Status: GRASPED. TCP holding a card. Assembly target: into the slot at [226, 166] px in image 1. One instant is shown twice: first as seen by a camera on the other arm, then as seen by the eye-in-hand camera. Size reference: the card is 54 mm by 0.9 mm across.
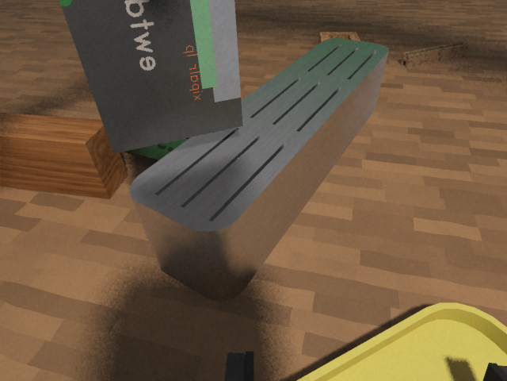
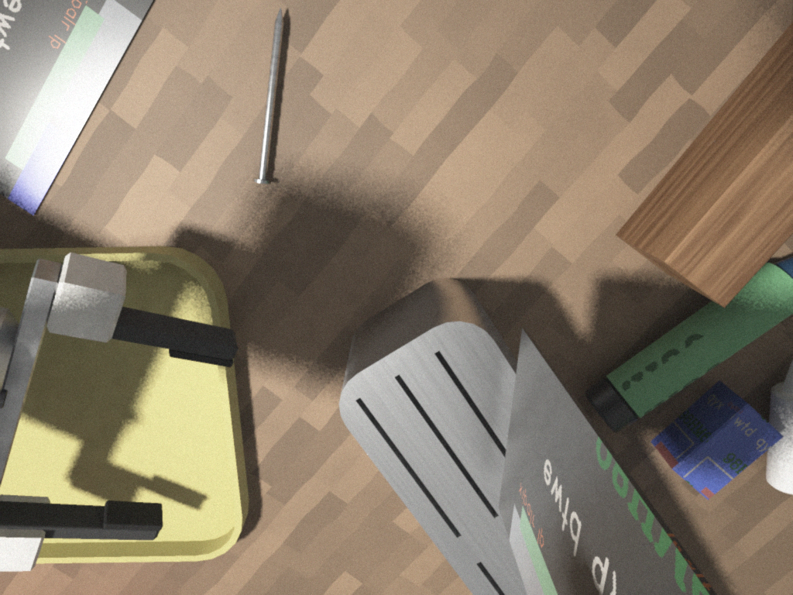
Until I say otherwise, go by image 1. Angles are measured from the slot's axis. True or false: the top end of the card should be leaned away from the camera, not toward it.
False
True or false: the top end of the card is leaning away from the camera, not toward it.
True
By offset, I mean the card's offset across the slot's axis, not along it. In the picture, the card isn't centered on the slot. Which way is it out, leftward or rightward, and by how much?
Leftward, 16.5 mm
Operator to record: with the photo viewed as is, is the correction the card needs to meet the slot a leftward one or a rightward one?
Rightward
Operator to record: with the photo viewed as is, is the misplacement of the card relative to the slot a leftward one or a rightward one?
Leftward
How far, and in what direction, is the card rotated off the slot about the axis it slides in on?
36.3 degrees clockwise
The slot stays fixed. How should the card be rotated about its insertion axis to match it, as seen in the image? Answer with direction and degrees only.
counterclockwise 36.3 degrees
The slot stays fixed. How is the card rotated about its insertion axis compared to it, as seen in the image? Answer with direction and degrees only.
clockwise 36.3 degrees
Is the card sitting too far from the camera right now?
Yes
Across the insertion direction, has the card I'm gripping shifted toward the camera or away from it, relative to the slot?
It has shifted away from the camera.
